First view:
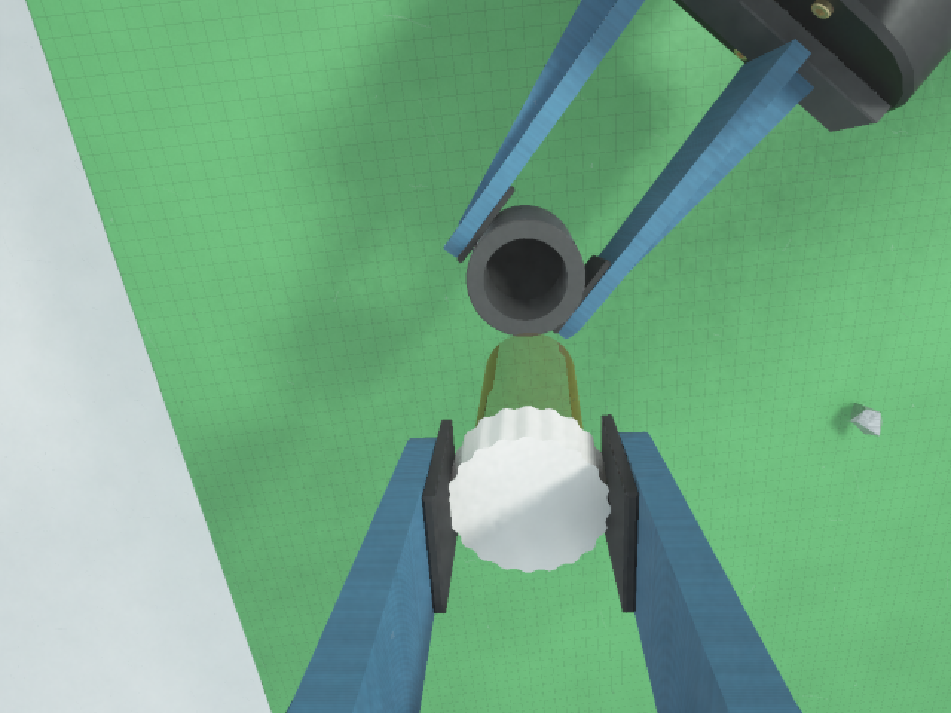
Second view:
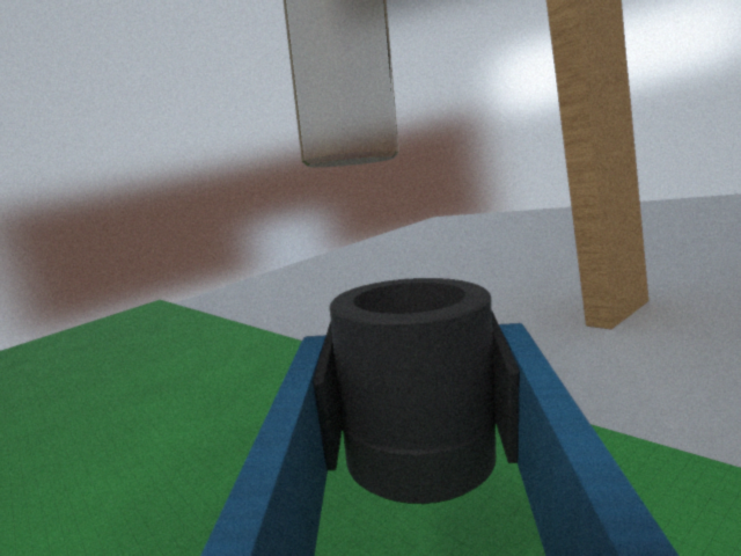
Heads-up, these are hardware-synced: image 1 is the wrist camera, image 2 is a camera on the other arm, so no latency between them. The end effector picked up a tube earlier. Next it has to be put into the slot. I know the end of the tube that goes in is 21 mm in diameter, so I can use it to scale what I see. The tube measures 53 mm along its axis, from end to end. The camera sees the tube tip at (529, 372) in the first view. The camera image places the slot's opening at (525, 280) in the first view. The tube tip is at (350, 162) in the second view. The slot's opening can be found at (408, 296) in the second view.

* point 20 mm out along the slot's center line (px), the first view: (526, 298)
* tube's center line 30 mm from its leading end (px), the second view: (336, 13)
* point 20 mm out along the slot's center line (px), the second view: (401, 196)
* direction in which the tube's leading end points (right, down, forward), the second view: [0.09, 0.98, 0.16]
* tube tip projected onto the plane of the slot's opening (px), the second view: (362, 285)
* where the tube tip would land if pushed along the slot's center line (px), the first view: (527, 337)
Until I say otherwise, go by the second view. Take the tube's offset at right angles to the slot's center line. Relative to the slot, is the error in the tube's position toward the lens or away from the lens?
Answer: Away from the lens
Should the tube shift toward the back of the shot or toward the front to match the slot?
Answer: Toward the front
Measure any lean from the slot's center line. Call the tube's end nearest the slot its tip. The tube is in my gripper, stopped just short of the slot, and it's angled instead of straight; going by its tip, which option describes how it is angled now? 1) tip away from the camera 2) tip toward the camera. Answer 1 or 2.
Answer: 2
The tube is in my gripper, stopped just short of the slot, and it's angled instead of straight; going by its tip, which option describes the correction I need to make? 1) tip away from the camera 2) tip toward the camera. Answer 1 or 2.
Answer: 1
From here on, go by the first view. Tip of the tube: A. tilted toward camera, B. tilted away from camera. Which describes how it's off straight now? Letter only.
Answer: A
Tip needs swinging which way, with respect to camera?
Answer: Away from the camera.
